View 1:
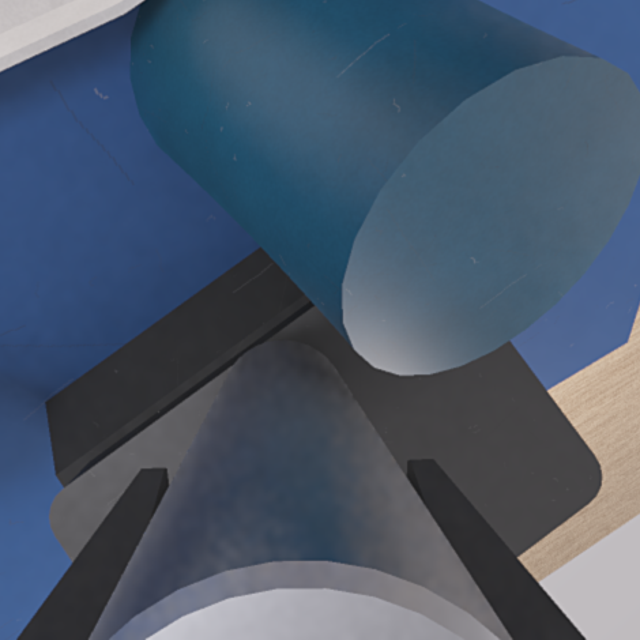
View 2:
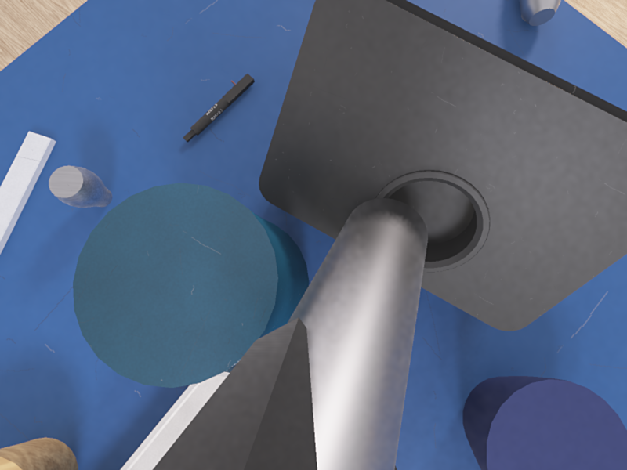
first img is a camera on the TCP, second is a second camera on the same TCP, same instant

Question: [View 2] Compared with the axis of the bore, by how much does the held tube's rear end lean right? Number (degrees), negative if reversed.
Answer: -1
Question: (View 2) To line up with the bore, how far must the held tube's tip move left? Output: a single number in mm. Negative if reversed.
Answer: -15.3
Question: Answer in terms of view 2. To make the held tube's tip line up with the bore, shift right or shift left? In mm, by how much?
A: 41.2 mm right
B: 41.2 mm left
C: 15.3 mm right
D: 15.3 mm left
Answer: C
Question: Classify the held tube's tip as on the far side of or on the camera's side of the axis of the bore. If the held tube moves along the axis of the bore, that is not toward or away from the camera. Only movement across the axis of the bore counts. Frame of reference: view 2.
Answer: far side
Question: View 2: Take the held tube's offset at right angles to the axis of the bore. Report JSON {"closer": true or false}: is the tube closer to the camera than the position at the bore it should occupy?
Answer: {"closer": false}
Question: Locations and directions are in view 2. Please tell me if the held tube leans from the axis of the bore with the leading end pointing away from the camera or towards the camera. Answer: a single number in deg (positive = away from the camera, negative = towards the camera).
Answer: 0
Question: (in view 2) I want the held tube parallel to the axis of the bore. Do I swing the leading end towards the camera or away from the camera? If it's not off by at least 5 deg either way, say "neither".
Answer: neither
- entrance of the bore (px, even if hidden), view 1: (276, 465)
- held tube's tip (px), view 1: (283, 403)
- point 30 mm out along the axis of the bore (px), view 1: (275, 511)
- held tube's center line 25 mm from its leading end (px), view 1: (284, 426)
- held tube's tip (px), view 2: (385, 235)
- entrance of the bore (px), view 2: (425, 226)
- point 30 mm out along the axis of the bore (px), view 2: (420, 269)
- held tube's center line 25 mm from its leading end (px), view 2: (373, 269)
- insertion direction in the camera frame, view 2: [0.33, -0.51, 0.80]
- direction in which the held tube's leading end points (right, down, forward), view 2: [0.35, -0.51, 0.79]
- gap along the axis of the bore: 0.5 mm
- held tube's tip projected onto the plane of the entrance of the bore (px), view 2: (385, 234)
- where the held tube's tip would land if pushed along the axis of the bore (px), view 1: (283, 402)
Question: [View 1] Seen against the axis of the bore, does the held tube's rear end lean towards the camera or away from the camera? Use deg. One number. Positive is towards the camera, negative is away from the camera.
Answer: 1
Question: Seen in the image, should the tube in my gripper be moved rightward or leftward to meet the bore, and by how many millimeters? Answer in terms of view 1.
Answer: Leftward, 2.0 mm
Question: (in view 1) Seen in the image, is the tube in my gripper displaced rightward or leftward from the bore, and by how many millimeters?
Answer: Rightward, 2.0 mm
